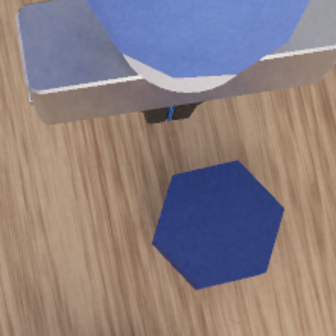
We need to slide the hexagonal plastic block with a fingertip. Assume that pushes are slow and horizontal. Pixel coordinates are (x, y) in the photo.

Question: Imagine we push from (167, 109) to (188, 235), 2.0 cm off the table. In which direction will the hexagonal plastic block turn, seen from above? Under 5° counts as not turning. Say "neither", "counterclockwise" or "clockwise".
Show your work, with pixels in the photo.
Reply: In the photo, it goes mostly down.
The center of mass is at (216, 226).
The push's line passes left of the center of mass.
Pushing down, left of the center of mass, turns it counterclockwise.
Answer: counterclockwise
